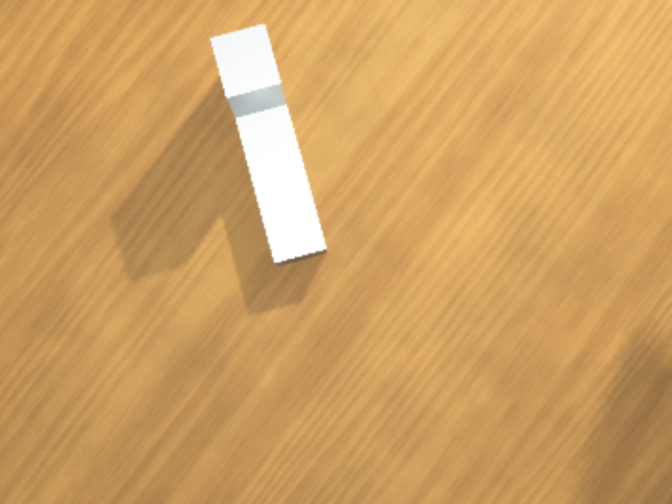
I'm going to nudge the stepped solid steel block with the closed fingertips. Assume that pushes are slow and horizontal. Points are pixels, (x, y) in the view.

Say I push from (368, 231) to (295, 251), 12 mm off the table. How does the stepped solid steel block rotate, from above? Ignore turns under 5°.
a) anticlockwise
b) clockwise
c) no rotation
b
